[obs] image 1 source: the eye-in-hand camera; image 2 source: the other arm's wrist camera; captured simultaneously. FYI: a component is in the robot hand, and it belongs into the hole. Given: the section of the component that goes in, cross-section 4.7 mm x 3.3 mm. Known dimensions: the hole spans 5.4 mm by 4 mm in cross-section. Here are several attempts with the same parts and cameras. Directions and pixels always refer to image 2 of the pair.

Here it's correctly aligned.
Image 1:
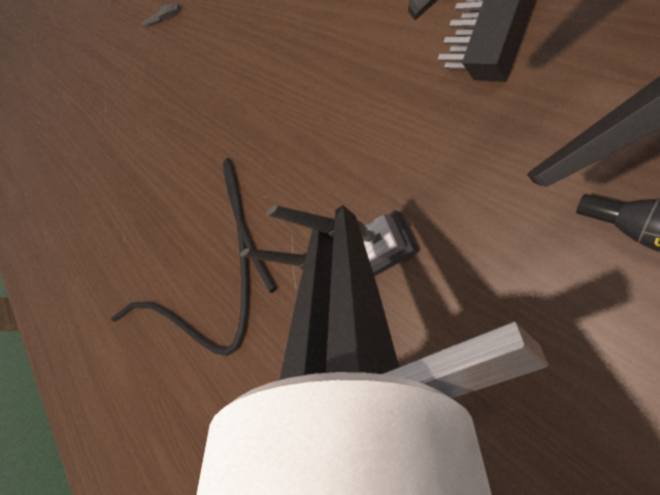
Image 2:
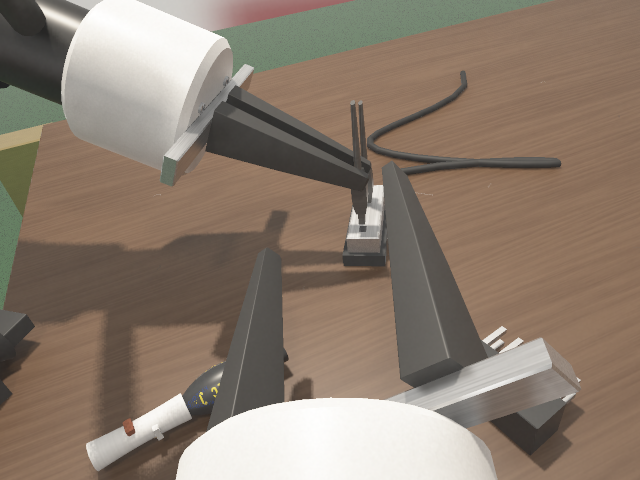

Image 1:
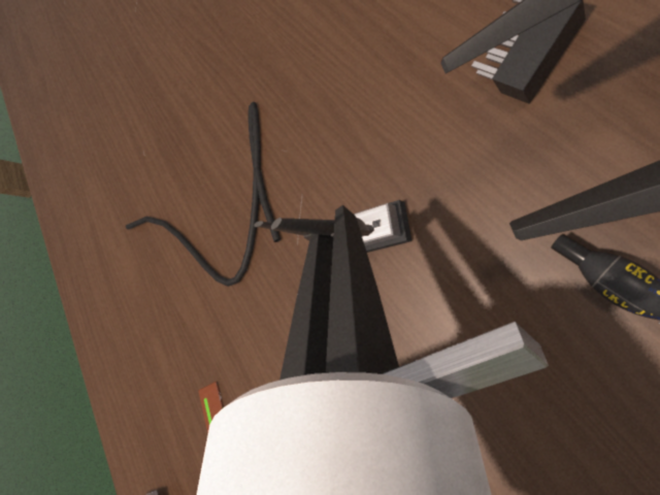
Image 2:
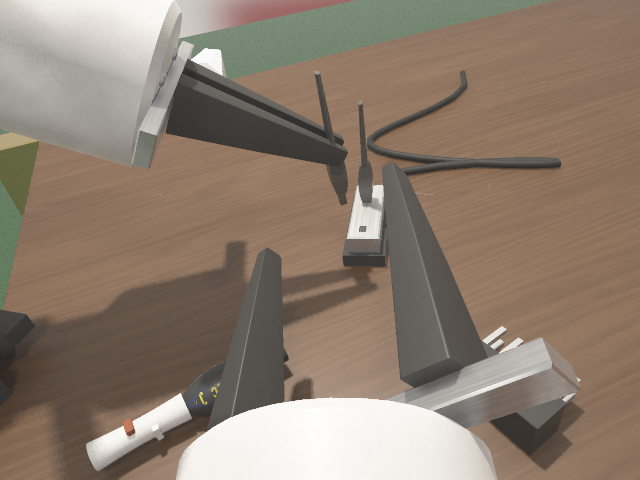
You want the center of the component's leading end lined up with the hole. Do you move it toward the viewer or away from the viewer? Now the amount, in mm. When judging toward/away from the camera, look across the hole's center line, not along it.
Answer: 5.7 mm away
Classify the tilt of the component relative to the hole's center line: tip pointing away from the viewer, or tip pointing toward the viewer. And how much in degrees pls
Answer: 0°
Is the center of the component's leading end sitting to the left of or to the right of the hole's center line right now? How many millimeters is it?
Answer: 9.0 mm left
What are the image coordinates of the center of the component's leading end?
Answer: (342, 202)
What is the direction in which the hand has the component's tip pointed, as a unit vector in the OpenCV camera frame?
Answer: [0.19, 0.78, 0.59]
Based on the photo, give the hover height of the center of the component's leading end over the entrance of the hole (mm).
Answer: 21.8

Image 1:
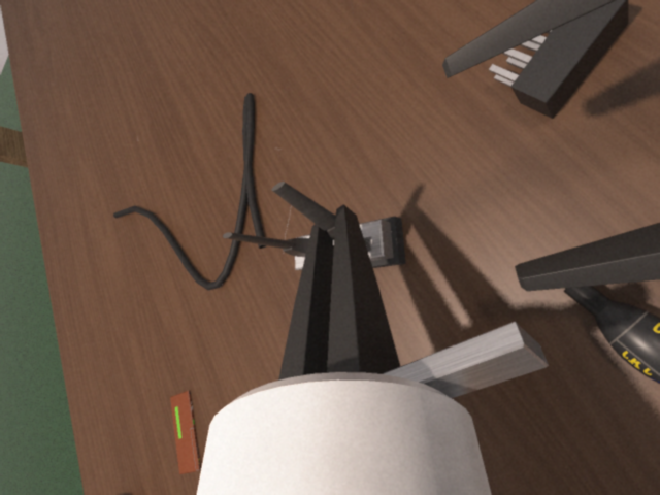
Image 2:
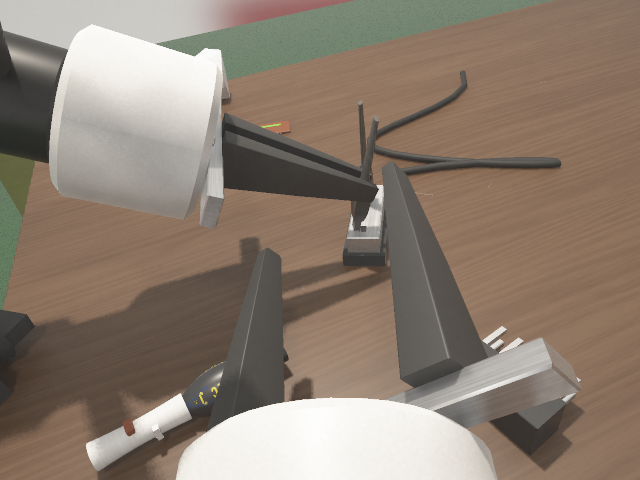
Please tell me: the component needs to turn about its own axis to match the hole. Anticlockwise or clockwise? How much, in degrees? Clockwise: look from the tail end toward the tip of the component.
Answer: 20° clockwise
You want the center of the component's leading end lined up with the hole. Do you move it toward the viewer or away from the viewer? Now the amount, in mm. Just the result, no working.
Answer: 0.6 mm toward
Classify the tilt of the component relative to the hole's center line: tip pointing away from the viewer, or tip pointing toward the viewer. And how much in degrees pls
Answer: 7° away
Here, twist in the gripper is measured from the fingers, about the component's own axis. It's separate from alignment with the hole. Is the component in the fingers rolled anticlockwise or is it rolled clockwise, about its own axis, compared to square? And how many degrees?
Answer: 1° anticlockwise
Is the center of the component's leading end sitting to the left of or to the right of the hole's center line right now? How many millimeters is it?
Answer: 3.7 mm left
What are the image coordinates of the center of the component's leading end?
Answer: (355, 227)
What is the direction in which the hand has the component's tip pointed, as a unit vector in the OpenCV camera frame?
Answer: [-0.08, 0.72, 0.69]
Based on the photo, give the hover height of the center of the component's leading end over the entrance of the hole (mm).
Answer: 0.8

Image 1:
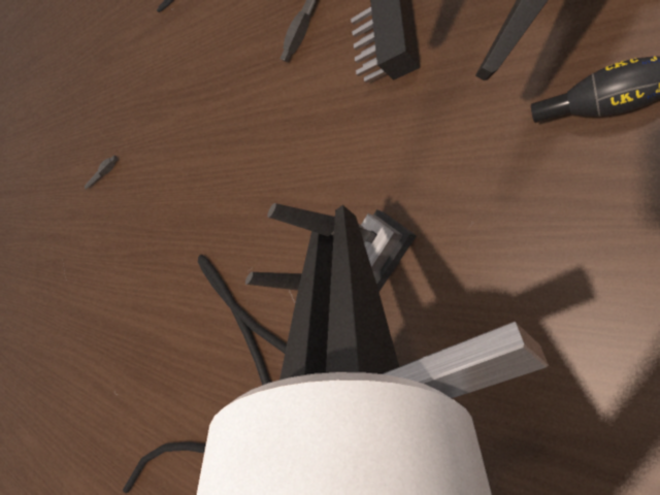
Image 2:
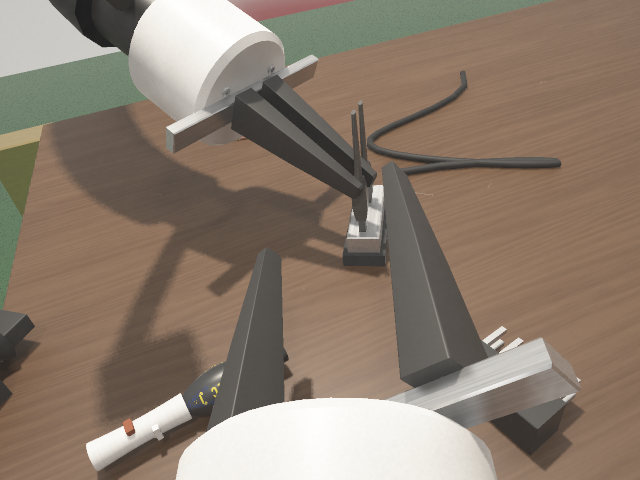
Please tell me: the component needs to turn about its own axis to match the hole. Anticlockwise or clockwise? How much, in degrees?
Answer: 0°
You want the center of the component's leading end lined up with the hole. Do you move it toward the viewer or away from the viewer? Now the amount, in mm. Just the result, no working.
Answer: 0.0 mm
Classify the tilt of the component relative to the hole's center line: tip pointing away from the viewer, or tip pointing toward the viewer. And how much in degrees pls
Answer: 0°
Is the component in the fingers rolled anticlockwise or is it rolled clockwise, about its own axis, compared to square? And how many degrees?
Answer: 28° anticlockwise
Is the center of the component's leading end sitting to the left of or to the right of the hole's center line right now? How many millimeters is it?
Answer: 0.0 mm
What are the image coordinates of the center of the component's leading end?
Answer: (362, 228)
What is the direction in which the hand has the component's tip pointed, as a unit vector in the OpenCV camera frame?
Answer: [0.12, 0.79, 0.60]
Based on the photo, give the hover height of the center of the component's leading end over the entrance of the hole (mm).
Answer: 0.1

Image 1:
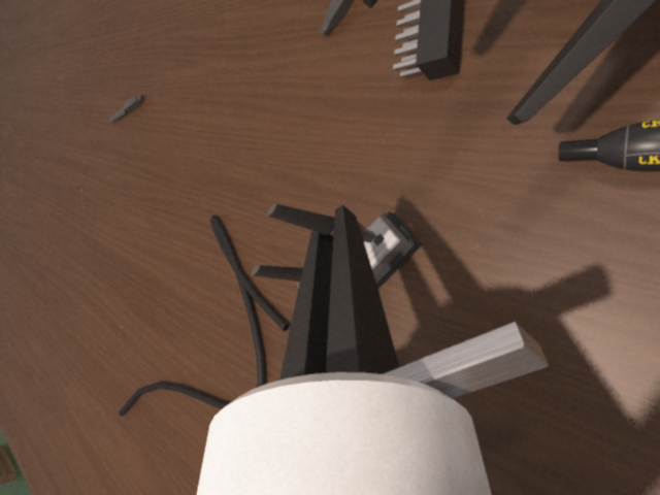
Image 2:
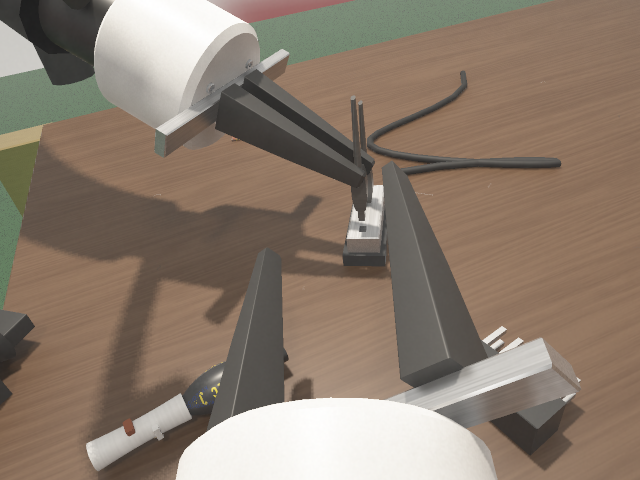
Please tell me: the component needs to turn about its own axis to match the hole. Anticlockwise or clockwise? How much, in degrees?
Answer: 0°
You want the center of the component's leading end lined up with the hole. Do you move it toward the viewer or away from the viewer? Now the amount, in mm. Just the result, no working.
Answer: 0.3 mm away
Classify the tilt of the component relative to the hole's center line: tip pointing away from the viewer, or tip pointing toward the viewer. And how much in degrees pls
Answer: 0°
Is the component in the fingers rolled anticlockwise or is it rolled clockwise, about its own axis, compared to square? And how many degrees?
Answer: 16° anticlockwise
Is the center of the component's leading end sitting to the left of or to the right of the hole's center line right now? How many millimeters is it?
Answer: 0.0 mm
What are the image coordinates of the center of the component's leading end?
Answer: (362, 218)
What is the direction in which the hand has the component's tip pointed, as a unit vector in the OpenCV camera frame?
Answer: [0.11, 0.79, 0.60]
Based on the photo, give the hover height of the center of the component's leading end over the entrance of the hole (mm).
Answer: 7.0

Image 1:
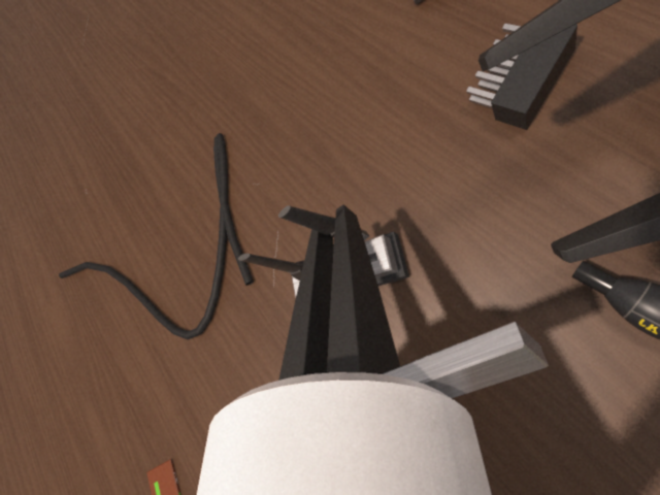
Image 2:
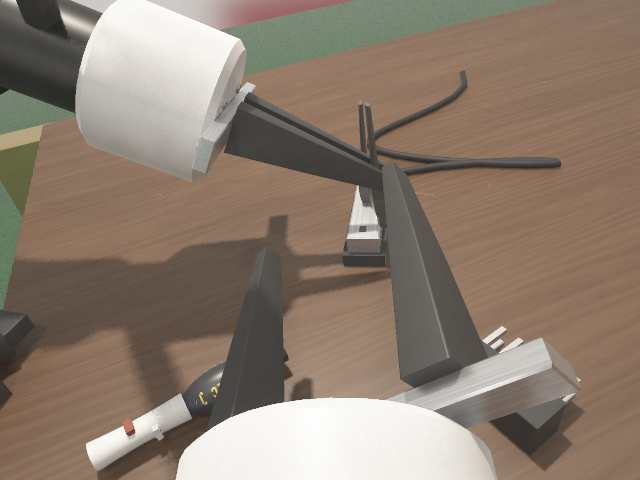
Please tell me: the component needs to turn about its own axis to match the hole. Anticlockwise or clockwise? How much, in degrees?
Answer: 20° clockwise
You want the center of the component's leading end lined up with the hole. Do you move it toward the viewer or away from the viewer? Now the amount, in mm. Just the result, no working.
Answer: 1.0 mm away
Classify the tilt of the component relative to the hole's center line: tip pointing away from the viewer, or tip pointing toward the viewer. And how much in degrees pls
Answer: 2° toward
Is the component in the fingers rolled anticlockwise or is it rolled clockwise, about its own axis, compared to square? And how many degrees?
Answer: 11° anticlockwise
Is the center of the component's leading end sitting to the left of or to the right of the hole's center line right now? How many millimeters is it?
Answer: 10.2 mm right
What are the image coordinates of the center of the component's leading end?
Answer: (381, 224)
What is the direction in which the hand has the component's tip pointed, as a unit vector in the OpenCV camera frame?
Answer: [0.17, 0.81, 0.57]
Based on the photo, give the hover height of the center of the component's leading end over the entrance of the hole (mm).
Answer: 2.9
